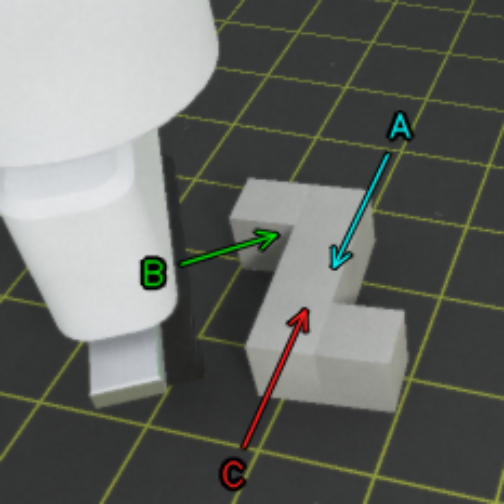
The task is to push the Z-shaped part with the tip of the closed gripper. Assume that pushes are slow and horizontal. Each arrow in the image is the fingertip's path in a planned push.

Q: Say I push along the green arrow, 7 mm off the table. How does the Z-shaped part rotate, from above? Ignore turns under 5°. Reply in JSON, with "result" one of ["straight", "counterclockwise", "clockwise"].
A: {"result": "clockwise"}
